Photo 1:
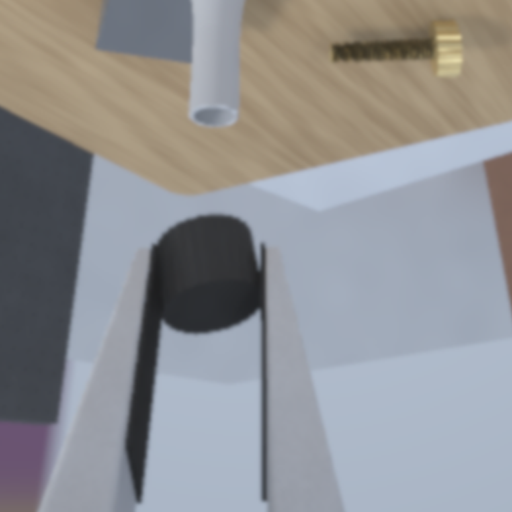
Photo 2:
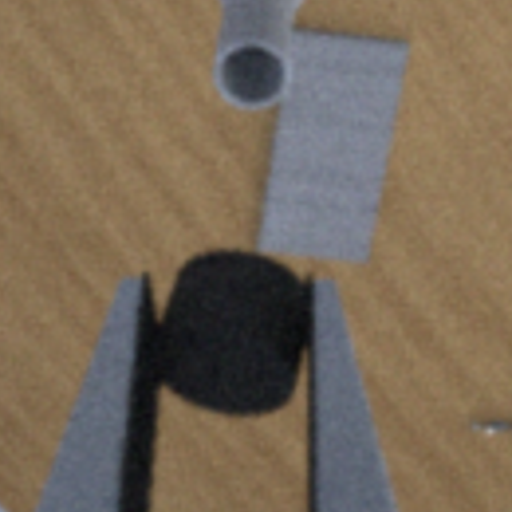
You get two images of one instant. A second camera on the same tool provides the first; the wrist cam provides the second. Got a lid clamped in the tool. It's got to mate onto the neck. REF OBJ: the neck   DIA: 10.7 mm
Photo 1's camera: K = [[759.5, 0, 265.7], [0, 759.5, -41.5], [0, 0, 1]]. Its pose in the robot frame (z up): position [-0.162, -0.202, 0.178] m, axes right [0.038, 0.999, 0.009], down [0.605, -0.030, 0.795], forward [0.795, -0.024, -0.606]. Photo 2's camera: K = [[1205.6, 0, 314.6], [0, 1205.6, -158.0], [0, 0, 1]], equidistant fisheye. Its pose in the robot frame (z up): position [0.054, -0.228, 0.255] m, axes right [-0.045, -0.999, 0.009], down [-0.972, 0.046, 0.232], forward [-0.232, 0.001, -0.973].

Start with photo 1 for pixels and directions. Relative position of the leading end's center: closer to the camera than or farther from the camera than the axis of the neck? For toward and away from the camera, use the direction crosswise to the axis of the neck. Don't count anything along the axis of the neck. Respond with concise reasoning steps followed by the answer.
Photo 1: leading end at (204, 242), neck at (214, 116)
Photo 2: leading end at (244, 297), neck at (251, 75)
Let g be the gap along the axis, d the offset away from photo 1's camera, and s the offset to the right in photo 1
s ≈ -1.0 mm
In photo 1 it looks 21.4 mm out along the axis: 0.9 g + 0.43 d = 21.4
In photo 2 it looks 26.5 mm out along the axis: 0.42 g - 0.91 d + 0.03 s = 26.5
Solving: g = 30.9 mm, d = -14.9 mm
Final answer: closer
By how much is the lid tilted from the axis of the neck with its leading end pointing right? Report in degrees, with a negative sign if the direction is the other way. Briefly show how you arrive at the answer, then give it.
Leading end at (204, 242)
10 mm back along its center line: (212, 297)
If it were straight, that would be at (201, 304)
The difference has a component of 10.5 px right
At about 6.11 px/mm, that's 10.5 / 6.11 = 1.7 mm
Its tail end leans asin(1.7 / 10) = 10° that way, so its leading end points left
Final answer: -10
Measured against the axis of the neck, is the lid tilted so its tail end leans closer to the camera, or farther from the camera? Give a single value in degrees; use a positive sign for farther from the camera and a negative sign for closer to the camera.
-15
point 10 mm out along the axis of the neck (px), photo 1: (212, 161)
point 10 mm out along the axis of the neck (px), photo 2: (248, 107)
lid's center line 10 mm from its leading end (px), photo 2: (224, 361)
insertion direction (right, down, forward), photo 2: [-0.01, -0.23, 0.97]
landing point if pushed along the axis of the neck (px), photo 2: (254, 172)
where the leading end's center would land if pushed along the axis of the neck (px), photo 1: (210, 83)
